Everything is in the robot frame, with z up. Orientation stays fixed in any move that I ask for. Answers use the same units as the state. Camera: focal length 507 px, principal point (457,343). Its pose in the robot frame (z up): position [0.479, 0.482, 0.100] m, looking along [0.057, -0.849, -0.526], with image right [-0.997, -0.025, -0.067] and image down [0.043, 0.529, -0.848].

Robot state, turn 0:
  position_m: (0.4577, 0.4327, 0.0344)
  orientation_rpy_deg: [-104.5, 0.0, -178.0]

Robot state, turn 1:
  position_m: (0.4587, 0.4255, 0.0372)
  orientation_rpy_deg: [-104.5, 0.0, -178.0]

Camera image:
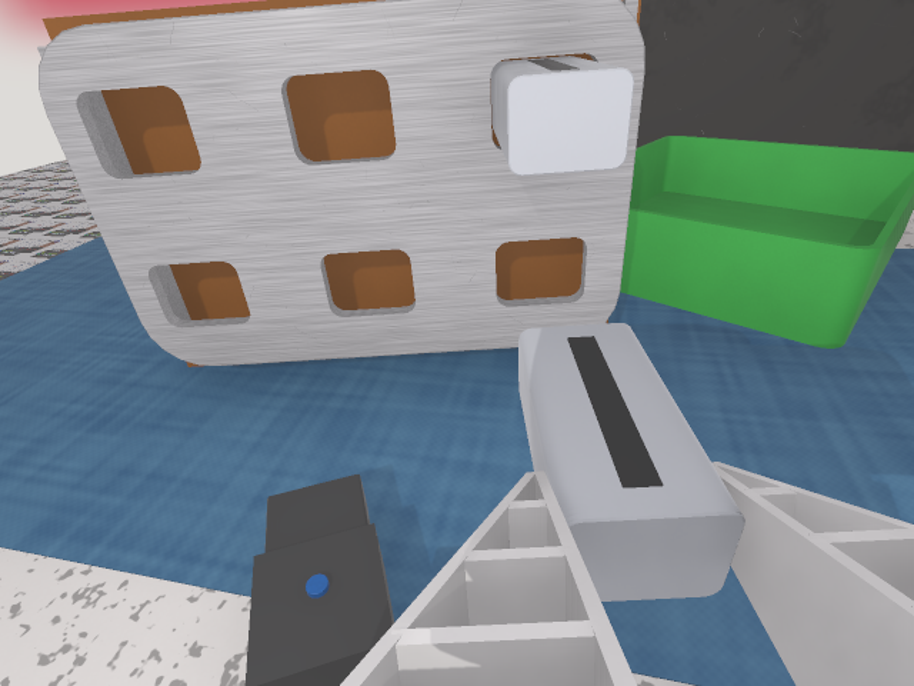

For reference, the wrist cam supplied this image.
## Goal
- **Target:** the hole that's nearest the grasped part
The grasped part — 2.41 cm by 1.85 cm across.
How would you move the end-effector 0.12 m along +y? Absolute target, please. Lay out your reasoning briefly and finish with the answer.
Now at (0.4587, 0.4255, 0.0372)
Move by (0.0000, 0.1200, 0.0000)
x: 0.4587 + 0.0000 = 0.4587
y: 0.4255 + 0.1200 = 0.5455
z: 0.0372 + 0.0000 = 0.0372
=> (0.4587, 0.5455, 0.0372)

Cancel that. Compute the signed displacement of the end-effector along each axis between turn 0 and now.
(0.0010, -0.0072, 0.0028)

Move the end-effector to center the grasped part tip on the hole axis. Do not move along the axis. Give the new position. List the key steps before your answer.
Now at (0.4587, 0.4255, 0.0372)
Move by (0.0003, 0.0000, 0.0005)
x: 0.4587 + 0.0003 = 0.4590
y: 0.4255 + 0.0000 = 0.4255
z: 0.0372 + 0.0005 = 0.0377
=> (0.4590, 0.4255, 0.0377)
